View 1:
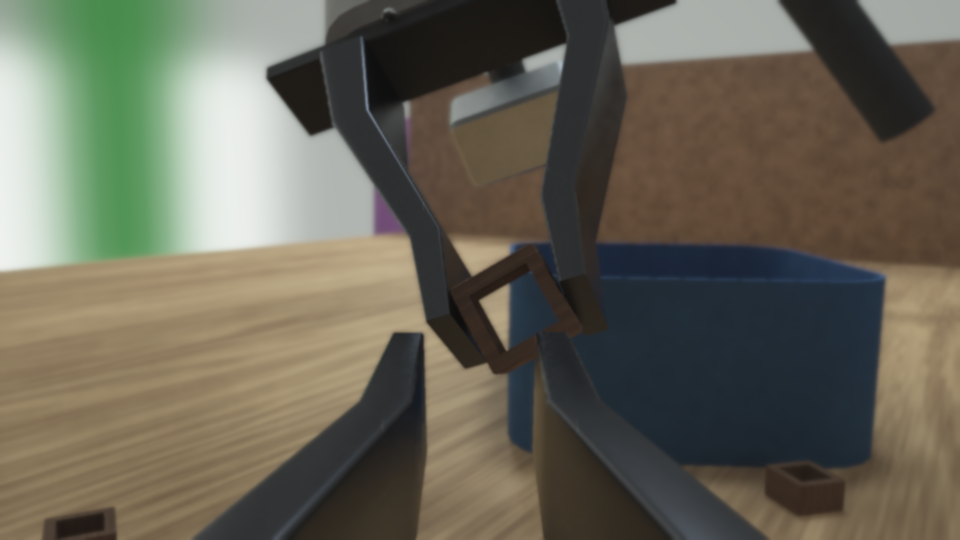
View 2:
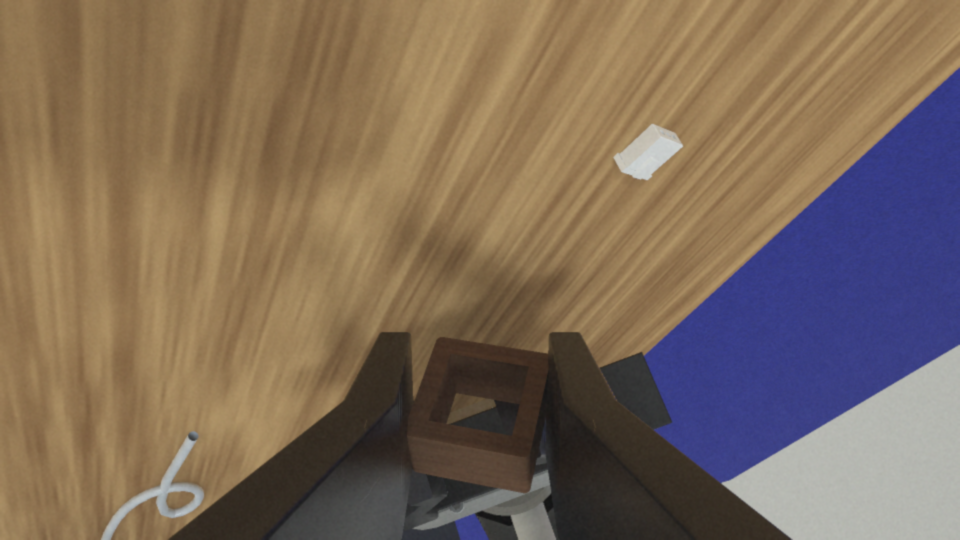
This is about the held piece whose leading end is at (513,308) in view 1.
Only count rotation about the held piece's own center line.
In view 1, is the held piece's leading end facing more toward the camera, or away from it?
Toward
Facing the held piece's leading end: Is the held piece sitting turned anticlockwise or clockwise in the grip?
Anticlockwise
